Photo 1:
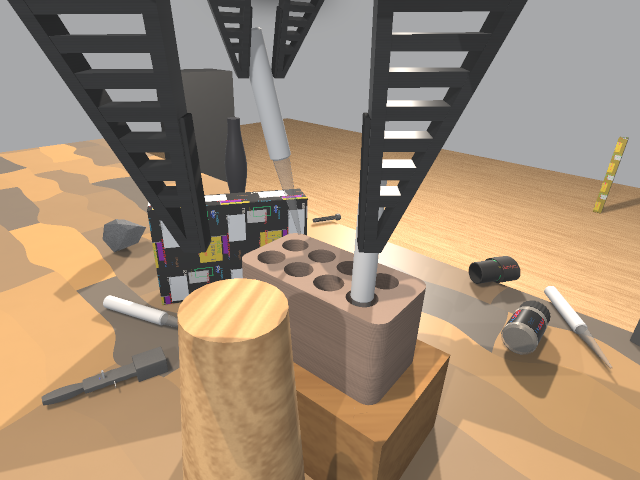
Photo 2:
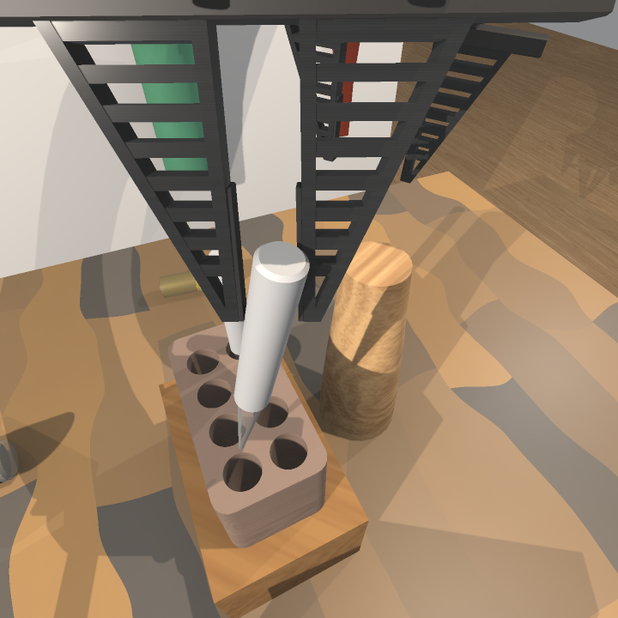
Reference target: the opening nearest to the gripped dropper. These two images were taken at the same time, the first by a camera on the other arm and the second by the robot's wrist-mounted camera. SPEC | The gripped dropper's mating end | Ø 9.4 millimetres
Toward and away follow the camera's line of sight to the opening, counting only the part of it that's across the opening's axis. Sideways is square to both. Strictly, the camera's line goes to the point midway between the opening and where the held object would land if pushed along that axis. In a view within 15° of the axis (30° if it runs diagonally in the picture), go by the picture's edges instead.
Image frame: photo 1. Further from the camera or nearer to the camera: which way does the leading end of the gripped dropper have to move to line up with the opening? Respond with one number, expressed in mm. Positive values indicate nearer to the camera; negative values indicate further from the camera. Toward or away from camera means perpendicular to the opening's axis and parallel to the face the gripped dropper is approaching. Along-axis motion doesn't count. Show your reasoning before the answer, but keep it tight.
Photo 1: bottom at (299, 234), opening at (295, 245)
Photo 2: bottom at (241, 446), opening at (242, 471)
Let g be the gap along the axis, d the offset away from photo 1's camera, and s the offset to the right in photo 1
s ≈ 2.5 mm
In photo 1 it looks 6.6 mm out along the axis: 0.89 g + 0.45 d = 6.6
In photo 2 it looks 9.1 mm out along the axis: 0.4 g - 0.62 d + 0.67 s = 9.1
Solving: g = 10.2 mm, d = -5.4 mm
=> -5.4

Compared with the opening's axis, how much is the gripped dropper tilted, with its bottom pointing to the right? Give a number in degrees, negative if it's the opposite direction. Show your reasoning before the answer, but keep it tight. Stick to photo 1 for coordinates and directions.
Bottom at (299, 234)
50 mm back along its center line: (279, 152)
If it were straight, that would be at (301, 150)
The difference has a component of 21.4 px to the left
At about 1.86 px/mm, that's 21.4 / 1.86 = 11.5 mm
Its top leans asin(11.5 / 50) = 13° that way, so its bottom points to the right
=> +13

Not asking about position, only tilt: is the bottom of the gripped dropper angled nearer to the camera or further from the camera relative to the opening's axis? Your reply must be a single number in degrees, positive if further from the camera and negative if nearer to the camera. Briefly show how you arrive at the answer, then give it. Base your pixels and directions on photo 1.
If it were straight, the gripped dropper would be seen about 65° from end-on
It's seen about 65° from end-on
Its top leans 65 - 65 = 0°
=> 0
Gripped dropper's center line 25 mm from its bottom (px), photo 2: (246, 423)
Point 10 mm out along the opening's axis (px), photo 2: (239, 461)
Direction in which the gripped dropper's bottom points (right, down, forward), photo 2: [-0.20, 0.60, 0.77]
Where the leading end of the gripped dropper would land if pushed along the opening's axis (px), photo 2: (244, 457)
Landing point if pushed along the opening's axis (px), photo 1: (299, 249)
